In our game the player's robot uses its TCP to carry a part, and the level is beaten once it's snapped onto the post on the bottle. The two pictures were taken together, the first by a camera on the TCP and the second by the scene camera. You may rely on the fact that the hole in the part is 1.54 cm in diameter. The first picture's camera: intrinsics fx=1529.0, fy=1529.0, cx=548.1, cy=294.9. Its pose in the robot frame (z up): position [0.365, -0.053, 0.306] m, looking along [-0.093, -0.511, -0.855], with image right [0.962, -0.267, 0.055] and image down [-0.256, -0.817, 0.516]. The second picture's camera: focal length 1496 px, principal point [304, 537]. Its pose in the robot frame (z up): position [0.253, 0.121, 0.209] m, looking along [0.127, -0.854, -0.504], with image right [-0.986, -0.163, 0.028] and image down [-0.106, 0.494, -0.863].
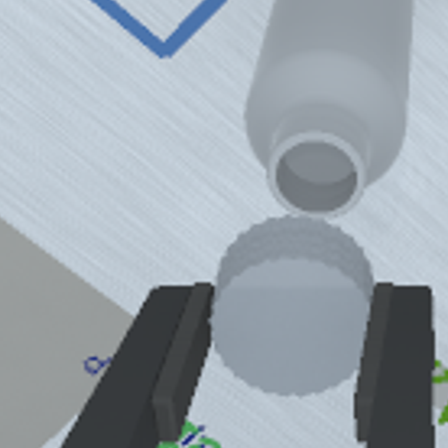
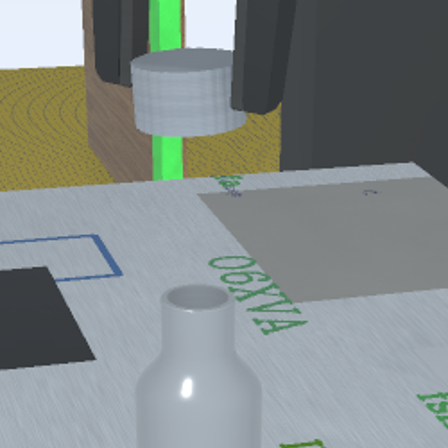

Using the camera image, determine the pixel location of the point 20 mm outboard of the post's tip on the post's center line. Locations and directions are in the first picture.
[305, 243]
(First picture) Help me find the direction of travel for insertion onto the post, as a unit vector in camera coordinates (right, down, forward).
[-0.05, -0.52, 0.85]
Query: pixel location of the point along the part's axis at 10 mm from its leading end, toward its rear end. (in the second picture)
[187, 66]
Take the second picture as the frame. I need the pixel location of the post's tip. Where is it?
[197, 297]
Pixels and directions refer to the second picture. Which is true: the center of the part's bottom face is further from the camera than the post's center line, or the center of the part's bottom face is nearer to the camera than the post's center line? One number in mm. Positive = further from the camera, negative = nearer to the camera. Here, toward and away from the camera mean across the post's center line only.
-1.6
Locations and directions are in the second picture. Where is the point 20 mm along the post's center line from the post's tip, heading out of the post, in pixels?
[196, 195]
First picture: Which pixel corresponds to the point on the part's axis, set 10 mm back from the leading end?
[293, 324]
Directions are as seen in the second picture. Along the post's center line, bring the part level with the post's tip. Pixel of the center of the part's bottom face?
[193, 300]
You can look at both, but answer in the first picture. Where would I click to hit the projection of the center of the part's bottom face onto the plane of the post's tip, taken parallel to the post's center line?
[315, 166]
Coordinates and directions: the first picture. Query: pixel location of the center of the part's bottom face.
[295, 284]
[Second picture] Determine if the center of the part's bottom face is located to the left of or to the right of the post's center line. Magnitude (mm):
left, 0.9 mm
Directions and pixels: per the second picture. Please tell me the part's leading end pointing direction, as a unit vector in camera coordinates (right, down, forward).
[0.03, 0.87, 0.50]
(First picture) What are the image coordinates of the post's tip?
[316, 177]
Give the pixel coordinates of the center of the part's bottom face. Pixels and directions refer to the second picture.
[191, 122]
